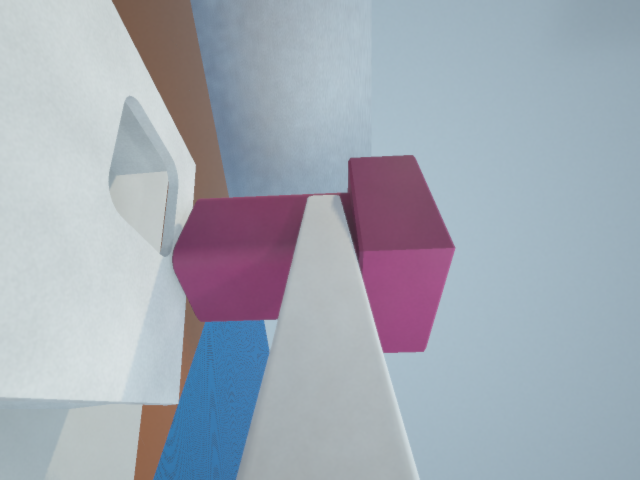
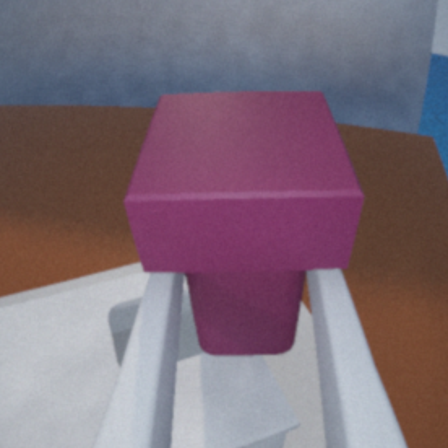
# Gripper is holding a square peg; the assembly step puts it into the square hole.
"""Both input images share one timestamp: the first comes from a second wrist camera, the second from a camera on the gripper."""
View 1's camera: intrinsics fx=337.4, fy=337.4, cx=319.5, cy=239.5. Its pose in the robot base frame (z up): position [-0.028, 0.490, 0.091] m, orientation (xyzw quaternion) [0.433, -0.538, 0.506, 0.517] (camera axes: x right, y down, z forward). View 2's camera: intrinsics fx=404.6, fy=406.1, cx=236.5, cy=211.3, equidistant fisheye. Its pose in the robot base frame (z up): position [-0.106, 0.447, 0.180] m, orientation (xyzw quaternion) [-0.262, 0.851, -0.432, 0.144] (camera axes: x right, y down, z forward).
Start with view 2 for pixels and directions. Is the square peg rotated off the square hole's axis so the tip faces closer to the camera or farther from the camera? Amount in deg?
5.5 degrees farther
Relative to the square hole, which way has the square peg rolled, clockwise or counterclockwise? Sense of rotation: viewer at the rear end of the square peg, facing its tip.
clockwise
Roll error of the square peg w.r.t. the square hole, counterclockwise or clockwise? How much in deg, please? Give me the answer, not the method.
22.0 degrees clockwise
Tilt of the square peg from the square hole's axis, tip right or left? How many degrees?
1.4 degrees right
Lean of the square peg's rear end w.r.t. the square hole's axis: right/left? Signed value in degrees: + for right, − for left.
-1.4
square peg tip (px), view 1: (200, 259)
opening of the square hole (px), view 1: (151, 181)
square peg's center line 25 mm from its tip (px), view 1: (263, 257)
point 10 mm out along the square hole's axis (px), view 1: (184, 178)
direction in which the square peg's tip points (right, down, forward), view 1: [-1.00, 0.04, 0.03]
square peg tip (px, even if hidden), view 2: (246, 316)
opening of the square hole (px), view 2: (156, 327)
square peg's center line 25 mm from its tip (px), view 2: (245, 277)
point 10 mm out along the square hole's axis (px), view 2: (152, 312)
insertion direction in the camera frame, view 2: [0.02, 0.81, 0.59]
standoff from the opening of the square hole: 4 mm
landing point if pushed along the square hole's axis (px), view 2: (246, 322)
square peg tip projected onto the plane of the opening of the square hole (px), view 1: (189, 260)
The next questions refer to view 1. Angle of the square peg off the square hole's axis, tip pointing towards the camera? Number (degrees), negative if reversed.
-4.8
